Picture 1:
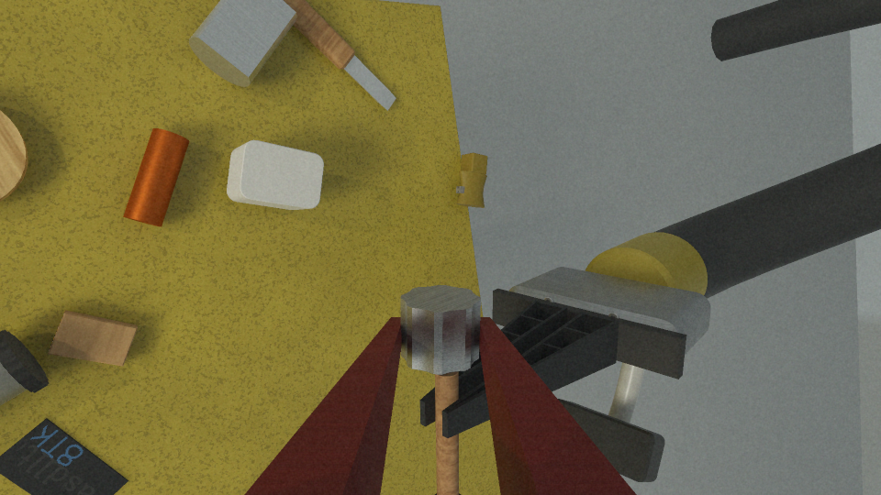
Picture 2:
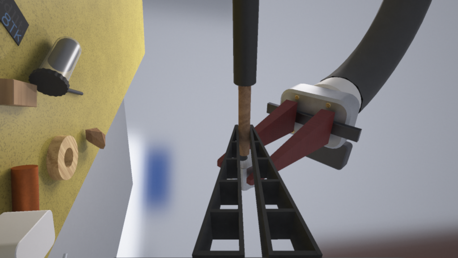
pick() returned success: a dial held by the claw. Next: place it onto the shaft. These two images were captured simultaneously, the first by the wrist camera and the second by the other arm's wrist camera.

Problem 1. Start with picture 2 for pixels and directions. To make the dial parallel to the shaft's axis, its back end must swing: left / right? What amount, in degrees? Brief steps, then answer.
Leading end at [242, 157]
20 mm back along its center line: [242, 177]
If it were straight, that would be at [242, 177]
The difference has a component of 0.6 px right
At about 1.25 px/mm, that's 0.6 / 1.25 = 0.5 mm
Its back end leans asin(0.5 / 20) = 1° that way, so its leading end points left
=> left, 1°
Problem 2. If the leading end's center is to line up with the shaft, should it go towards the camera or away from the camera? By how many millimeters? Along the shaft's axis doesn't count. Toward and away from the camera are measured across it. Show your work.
Picture 2: leading end at [242, 157], shaft at [243, 152]
Picture 1: leading end at [440, 356], shaft at [446, 370]
Let g be the gap along the axis, d the offset away from picture 2's camera, and s the offset to the right in picture 2
s ≈ -1.2 mm
In picture 2 it looks 3.6 mm out along the axis: 0.81 g - 0.58 d = 3.6
In picture 1 it looks -2.2 mm across the axis (right is positive): -0.63 d + 0.77 s = -2.2
Solving: g = 5.9 mm, d = 2.0 mm
=> towards, 2.0 mm
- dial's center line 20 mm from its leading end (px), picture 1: [440, 300]
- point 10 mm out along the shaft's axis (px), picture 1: [446, 343]
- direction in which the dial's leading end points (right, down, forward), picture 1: [-0.01, 0.97, 0.24]
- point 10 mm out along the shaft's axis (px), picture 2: [243, 163]
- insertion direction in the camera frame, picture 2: [-0.02, -0.87, -0.50]
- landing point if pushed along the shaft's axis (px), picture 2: [242, 151]
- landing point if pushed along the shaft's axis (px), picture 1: [440, 371]
